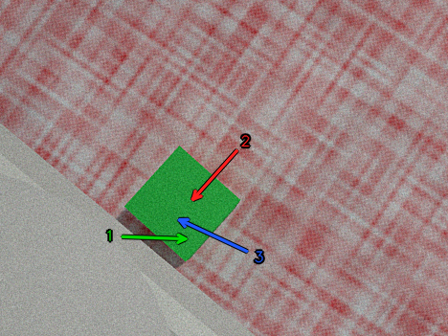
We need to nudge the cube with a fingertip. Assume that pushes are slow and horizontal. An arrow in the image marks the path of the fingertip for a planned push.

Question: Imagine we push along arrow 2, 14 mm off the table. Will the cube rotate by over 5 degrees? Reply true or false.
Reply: false
